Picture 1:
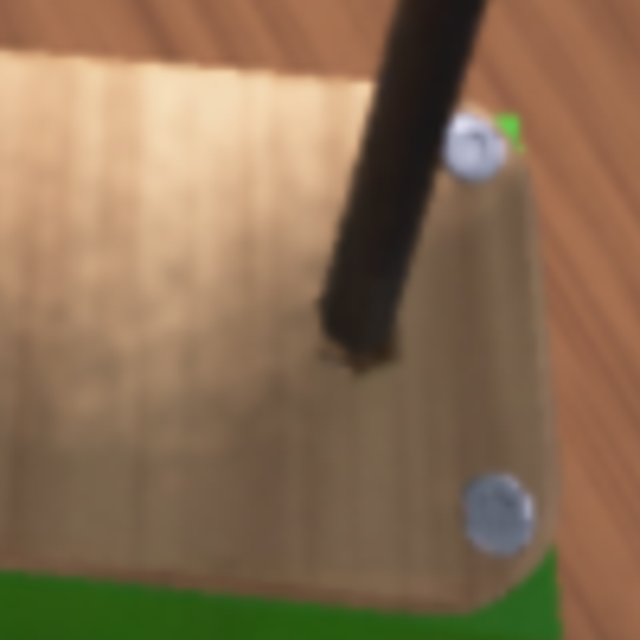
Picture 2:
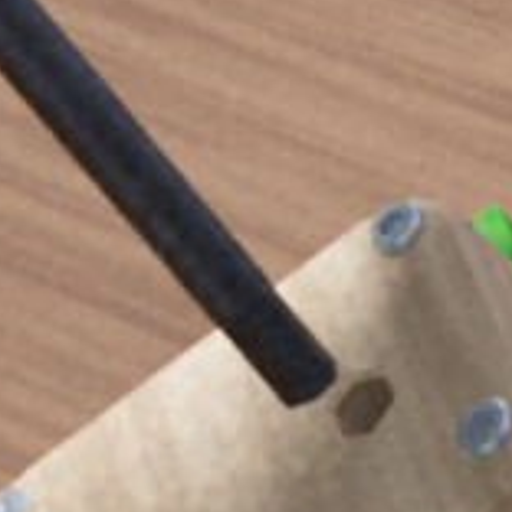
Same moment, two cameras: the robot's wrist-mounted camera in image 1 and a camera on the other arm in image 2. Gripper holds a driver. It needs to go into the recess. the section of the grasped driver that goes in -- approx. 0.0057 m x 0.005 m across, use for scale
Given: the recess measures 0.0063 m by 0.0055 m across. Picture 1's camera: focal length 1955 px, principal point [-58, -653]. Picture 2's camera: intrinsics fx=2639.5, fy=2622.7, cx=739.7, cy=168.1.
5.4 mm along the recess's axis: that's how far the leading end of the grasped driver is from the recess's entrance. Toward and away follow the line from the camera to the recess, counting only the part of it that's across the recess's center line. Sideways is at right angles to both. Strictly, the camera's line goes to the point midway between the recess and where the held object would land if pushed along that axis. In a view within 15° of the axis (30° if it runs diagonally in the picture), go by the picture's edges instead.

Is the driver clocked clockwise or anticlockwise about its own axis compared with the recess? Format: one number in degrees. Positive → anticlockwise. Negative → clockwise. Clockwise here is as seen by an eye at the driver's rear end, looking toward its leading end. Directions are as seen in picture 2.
0
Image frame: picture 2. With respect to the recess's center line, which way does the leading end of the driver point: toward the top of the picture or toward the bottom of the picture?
Down
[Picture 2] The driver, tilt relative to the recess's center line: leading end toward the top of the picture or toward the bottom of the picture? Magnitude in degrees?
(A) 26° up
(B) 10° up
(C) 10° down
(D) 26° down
C
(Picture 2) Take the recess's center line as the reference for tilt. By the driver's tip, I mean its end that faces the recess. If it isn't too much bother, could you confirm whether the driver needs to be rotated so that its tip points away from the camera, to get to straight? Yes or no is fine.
Yes
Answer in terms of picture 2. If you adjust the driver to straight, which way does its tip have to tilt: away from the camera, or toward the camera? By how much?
Away from the camera, 18 degrees
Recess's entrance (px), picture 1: [358, 330]
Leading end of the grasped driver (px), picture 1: [352, 324]
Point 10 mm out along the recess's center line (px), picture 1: [375, 297]
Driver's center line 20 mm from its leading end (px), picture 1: [399, 154]
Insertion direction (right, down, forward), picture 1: [0.04, 0.64, 0.77]
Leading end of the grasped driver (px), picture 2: [314, 387]
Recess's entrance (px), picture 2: [359, 403]
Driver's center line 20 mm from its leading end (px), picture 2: [163, 208]
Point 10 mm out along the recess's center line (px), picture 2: [288, 345]
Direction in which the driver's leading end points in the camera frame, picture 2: [0.53, 0.74, 0.42]
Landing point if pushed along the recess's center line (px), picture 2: [352, 418]
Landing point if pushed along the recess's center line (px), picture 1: [344, 341]
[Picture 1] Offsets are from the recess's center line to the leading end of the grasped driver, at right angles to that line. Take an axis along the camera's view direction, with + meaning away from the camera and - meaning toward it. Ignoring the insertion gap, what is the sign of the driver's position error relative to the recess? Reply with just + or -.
-
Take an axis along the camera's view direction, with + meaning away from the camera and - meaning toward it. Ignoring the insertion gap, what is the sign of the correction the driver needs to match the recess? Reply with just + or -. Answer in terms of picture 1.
+
